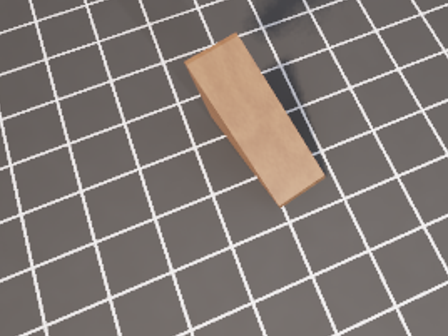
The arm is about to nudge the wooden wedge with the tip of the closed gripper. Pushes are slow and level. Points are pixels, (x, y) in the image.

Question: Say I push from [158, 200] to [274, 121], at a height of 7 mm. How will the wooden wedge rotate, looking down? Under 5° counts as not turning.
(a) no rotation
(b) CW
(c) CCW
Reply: c
